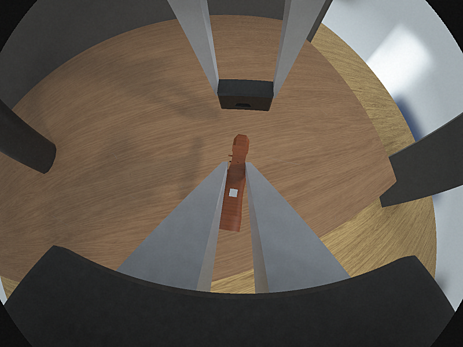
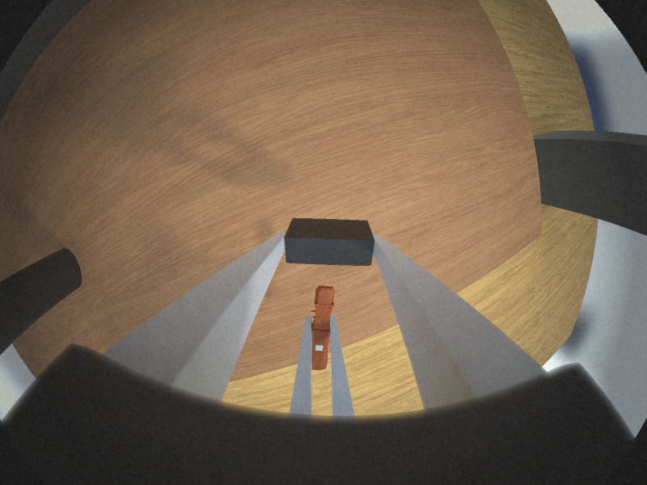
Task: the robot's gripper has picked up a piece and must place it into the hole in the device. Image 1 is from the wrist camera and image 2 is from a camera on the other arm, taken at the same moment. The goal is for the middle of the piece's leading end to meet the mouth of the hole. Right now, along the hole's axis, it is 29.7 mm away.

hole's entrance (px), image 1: (242, 105)
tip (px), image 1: (242, 135)
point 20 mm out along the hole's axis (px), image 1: (241, 124)
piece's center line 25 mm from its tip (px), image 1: (238, 161)
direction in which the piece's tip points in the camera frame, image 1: [0.16, -0.94, 0.29]
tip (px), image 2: (325, 287)
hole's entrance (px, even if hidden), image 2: (325, 250)
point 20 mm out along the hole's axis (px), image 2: (324, 277)
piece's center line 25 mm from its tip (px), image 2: (322, 317)
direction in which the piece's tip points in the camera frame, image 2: [0.10, -0.95, -0.28]
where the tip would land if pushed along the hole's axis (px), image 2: (327, 249)
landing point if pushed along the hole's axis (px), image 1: (243, 106)
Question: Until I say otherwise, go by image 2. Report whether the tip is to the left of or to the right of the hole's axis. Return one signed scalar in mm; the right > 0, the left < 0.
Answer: 1
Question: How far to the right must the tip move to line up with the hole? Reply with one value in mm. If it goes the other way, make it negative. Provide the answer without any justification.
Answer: -1
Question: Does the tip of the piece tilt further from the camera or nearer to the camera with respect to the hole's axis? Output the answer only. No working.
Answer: further
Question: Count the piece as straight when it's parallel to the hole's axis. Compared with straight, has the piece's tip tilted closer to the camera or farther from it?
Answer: Farther from the camera.
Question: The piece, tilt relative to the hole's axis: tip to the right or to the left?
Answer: right
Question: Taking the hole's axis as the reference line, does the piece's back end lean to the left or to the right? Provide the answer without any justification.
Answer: left
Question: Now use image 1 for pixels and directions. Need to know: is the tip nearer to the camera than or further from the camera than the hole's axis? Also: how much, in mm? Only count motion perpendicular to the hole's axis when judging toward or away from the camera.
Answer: further, 1 mm
